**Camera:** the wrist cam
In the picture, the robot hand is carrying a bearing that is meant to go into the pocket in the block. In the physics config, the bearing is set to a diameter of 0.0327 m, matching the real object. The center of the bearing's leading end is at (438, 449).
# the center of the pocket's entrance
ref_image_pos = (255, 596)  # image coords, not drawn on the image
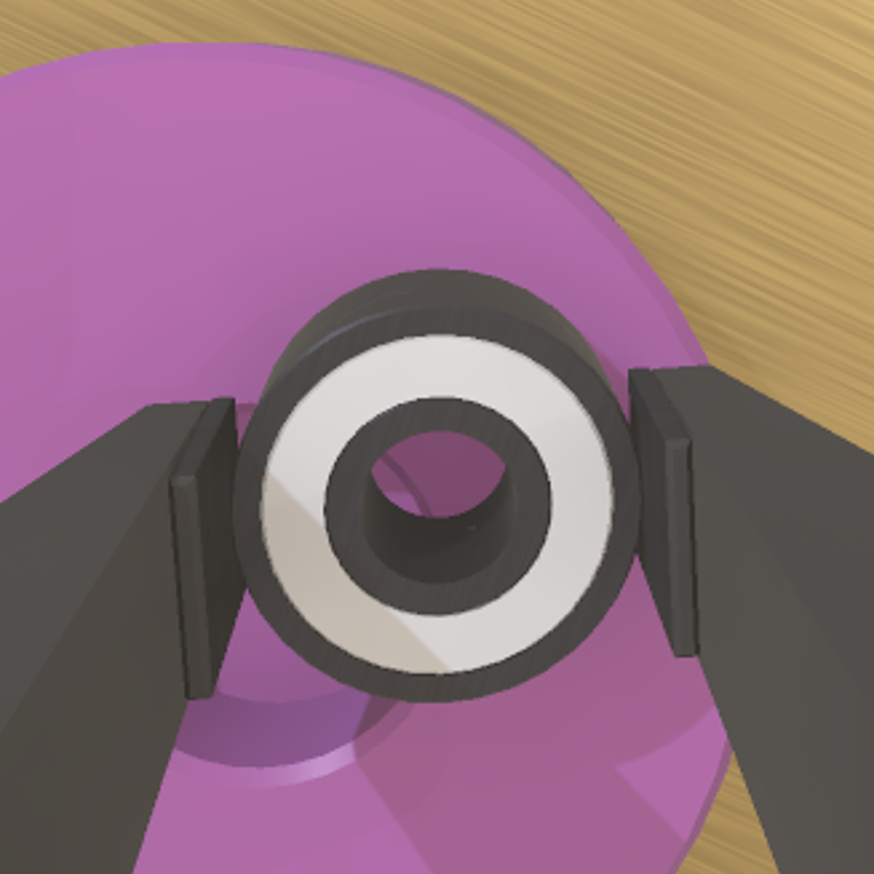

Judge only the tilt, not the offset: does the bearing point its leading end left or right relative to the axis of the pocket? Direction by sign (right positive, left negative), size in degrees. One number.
-3
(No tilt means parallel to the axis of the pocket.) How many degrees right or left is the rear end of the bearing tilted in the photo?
3° right.
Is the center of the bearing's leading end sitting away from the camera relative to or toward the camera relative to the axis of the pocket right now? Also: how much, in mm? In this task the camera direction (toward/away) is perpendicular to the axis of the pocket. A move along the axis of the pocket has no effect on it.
Toward, 17.6 mm
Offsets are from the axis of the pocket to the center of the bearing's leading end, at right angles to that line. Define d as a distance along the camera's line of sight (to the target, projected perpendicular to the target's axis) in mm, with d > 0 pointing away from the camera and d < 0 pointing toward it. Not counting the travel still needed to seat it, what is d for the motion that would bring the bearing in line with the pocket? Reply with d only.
17.6
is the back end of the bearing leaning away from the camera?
yes
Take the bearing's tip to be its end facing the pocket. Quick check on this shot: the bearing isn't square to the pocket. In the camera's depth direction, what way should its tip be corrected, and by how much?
Away from the camera, 2°
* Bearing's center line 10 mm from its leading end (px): (438, 497)
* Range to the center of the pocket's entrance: 11.7 cm
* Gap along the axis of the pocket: 1.1 mm
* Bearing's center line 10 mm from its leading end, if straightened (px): (433, 492)
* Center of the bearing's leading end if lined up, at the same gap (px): (252, 602)
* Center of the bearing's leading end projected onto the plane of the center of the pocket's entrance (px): (438, 445)
